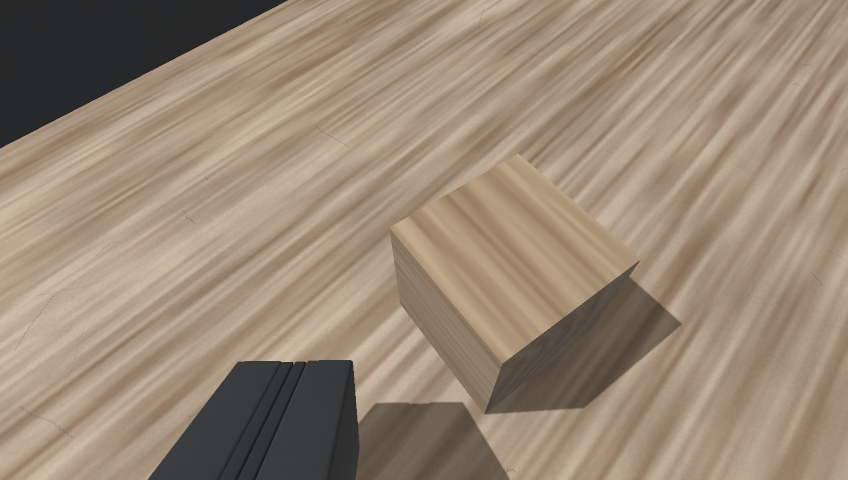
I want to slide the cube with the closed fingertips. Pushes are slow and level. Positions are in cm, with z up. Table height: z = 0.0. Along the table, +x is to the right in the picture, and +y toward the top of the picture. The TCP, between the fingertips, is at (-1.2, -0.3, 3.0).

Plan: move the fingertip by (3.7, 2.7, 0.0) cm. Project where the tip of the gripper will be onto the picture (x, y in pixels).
(462, 296)

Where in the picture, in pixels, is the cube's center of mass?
(501, 285)

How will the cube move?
It slides along with almost no turn.

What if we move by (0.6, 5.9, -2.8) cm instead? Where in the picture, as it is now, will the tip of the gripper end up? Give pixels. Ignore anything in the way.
(362, 250)

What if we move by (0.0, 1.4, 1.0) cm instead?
(298, 329)

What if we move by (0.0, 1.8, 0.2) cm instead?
(309, 329)

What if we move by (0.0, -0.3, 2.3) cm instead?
(266, 390)

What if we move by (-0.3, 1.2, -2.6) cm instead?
(319, 387)
